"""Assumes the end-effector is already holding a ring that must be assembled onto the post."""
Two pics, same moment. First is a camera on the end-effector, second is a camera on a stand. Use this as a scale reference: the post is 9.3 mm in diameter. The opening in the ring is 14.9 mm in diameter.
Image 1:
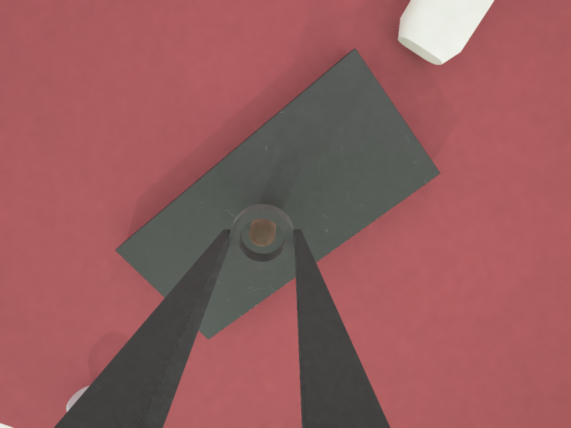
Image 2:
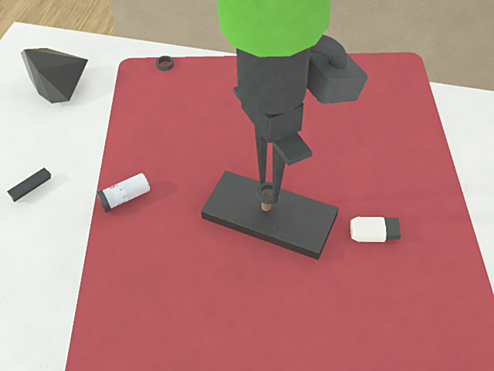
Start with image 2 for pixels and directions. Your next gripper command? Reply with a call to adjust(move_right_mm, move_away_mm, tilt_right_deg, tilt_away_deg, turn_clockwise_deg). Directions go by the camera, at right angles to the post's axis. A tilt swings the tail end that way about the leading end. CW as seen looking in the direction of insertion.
adjust(-1.6, -0.3, 0, 0, 0)
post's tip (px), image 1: [261, 236]
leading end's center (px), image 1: [262, 233]
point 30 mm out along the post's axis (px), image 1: [254, 277]
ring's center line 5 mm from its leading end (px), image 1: [262, 239]
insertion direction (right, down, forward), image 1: [0.00, -0.32, 0.95]
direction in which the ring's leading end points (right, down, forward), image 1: [0.00, -0.32, 0.95]
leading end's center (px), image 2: [268, 195]
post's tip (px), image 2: [266, 196]
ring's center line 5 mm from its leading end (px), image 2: [268, 191]
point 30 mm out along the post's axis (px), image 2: [267, 175]
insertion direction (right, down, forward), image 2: [0.01, 0.62, 0.79]
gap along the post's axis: 1 mm
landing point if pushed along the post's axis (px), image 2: [268, 196]
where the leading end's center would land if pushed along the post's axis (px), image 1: [263, 232]
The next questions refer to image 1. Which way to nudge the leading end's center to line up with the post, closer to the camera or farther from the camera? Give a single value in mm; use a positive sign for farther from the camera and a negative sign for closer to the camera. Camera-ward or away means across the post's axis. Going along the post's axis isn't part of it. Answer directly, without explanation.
+2
